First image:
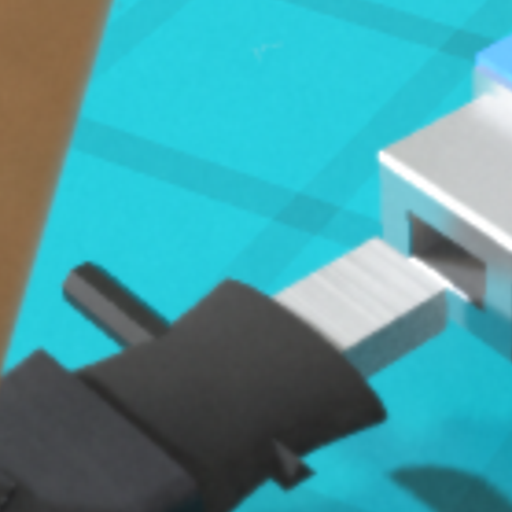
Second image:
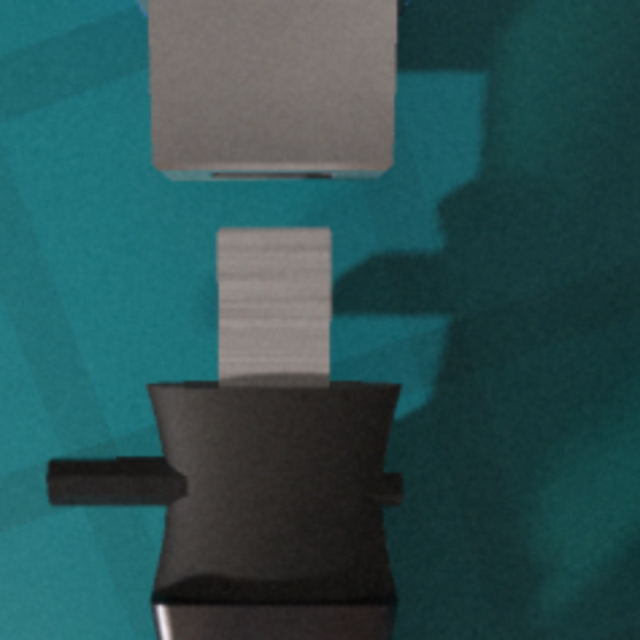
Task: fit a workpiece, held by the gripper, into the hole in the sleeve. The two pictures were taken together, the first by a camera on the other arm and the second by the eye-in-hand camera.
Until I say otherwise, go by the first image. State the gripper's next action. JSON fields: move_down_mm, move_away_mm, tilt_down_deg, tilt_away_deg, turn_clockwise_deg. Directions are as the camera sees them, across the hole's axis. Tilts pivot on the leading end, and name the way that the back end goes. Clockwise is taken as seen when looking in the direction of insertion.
{"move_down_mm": -0.1, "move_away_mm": 0.1, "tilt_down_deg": 0, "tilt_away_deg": 0, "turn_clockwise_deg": 0}
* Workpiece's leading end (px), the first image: [413, 281]
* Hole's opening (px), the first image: [446, 261]
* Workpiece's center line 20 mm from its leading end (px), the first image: [244, 383]
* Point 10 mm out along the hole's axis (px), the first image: [366, 308]
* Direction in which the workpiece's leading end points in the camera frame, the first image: [0.69, -0.49, 0.53]
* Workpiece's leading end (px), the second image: [274, 228]
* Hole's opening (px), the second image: [272, 175]
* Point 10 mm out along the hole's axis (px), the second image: [272, 294]
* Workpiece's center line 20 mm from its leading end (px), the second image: [274, 455]
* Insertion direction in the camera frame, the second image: [0.00, -0.96, -0.28]
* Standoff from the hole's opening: 4.4 mm
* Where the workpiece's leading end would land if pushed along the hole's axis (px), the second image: [274, 175]
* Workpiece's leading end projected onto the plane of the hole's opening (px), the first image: [447, 261]
